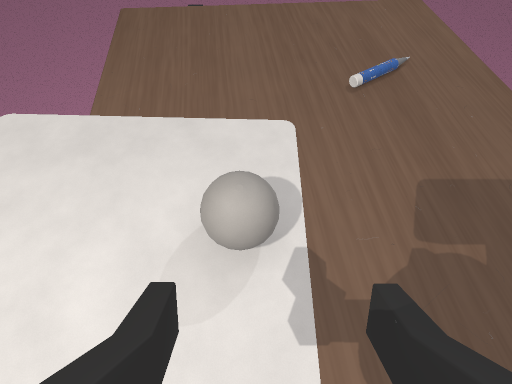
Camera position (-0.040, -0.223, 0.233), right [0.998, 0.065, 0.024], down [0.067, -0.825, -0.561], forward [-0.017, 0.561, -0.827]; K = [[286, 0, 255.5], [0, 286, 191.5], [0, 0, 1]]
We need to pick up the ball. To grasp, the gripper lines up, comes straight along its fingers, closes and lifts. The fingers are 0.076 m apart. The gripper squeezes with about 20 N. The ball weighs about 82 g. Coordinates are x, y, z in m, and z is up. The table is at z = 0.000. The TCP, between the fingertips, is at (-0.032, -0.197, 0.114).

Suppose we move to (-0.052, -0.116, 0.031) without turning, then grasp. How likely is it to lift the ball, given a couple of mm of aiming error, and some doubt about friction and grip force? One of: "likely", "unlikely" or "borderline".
likely

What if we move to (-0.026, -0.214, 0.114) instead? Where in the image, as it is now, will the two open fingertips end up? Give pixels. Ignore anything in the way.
(183, 359) and (393, 359)

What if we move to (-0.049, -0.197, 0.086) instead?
(154, 319) and (313, 319)
